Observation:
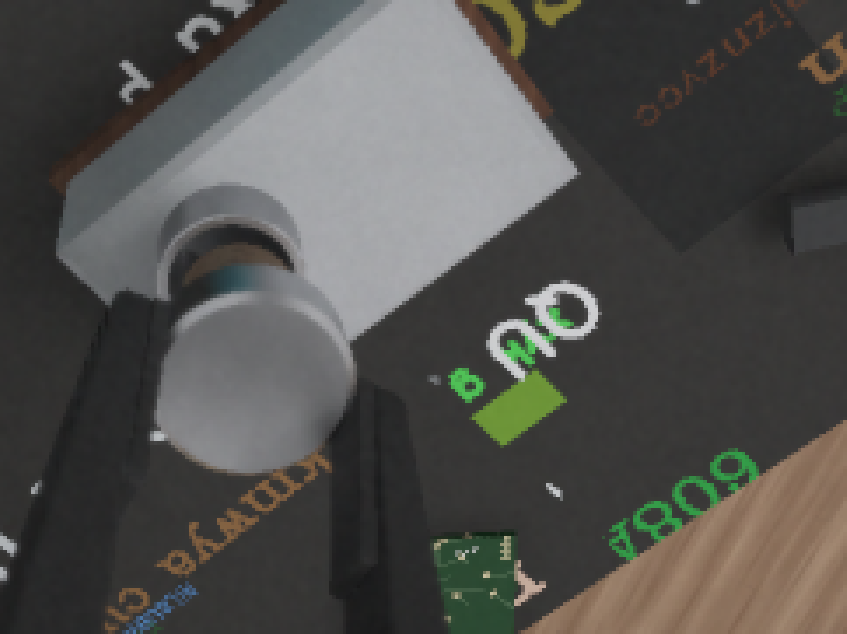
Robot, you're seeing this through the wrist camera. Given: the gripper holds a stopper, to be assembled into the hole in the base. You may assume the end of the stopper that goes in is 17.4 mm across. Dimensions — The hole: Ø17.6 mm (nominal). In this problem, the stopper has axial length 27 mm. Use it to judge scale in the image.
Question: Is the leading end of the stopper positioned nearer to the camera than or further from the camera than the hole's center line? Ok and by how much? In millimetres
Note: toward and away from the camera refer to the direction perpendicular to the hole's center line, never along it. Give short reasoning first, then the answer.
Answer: Tip at x=238, y=297, hole at x=232, y=284
Gap along the axis ≈ 3.5 mm
Pushed straight in, it lands at x=237, y=286
Its miss has a component of 2.6 px further from the camera
Scale that way ≈ 6.59 px/mm
Offset = 2.6 / 6.59 = 0.4 mm
Final answer: 0.4 mm further

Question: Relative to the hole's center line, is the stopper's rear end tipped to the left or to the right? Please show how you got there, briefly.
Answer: Tip at x=238, y=297
20 mm back along its center line: x=249, y=363
If it were straight, that would be at x=245, y=371
The difference has a component of 4.7 px to the right
At about 8.25 px/mm, that's 4.7 / 8.25 = 0.6 mm
Its rear end leans asin(0.6 / 20) = 2° that way, so its tip points to the left
Final answer: Right

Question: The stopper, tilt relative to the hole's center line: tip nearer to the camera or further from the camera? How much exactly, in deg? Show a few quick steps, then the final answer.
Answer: Tip at x=238, y=297
20 mm back along its center line: x=249, y=363
If it were straight, that would be at x=245, y=371
The difference has a component of 7.9 px nearer to the camera
At about 7.16 px/mm, that's 7.9 / 7.16 = 1.1 mm
Its rear end leans asin(1.1 / 20) = 3° that way, so its tip points further from the camera
Final answer: 3° further
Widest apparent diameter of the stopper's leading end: 115 px
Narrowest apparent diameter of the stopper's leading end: 105 px
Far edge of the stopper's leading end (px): x=243, y=349
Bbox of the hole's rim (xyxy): [167, 224, 296, 340]
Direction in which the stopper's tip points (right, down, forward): [-0.11, -0.45, 0.89]
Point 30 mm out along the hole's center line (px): x=242, y=396
